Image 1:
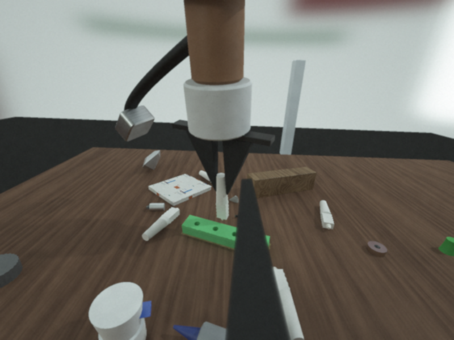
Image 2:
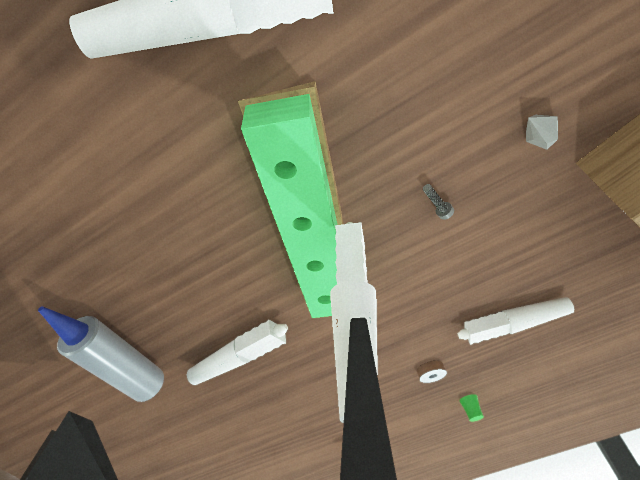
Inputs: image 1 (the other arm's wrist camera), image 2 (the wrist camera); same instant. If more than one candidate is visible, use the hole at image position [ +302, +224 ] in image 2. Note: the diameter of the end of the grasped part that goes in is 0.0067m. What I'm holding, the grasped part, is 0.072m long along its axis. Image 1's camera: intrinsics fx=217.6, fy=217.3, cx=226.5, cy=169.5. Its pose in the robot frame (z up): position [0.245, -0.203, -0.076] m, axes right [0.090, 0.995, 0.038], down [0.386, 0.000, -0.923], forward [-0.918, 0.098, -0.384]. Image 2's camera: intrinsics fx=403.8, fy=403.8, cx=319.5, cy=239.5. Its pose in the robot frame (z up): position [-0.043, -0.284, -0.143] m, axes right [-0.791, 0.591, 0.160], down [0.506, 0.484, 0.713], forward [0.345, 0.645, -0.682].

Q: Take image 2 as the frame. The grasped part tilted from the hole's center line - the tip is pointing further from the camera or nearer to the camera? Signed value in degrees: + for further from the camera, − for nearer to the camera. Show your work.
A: If it were straight, the grasped part would be seen about 46° from end-on
It's seen about 46° from end-on
Its back end leans 46 - 46 = 0°
Answer: 0
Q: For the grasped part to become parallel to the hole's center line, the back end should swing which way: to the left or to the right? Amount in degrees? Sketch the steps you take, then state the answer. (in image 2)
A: Tip at (349, 224)
30 mm back along its center line: (352, 289)
If it were straight, that would be at (356, 288)
The difference has a component of 3.5 px to the left
At about 2.96 px/mm, that's 3.5 / 2.96 = 1.2 mm
Its back end leans asin(1.2 / 30) = 2° that way, so its tip points to the right
Answer: right, 2°
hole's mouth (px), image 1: (215, 228)
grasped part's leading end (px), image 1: (222, 219)
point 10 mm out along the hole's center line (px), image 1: (215, 222)
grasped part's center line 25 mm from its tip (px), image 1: (222, 205)
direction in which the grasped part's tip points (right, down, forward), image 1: [0.02, 0.84, 0.53]
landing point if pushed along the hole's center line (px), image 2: (349, 222)
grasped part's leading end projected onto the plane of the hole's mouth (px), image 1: (222, 220)
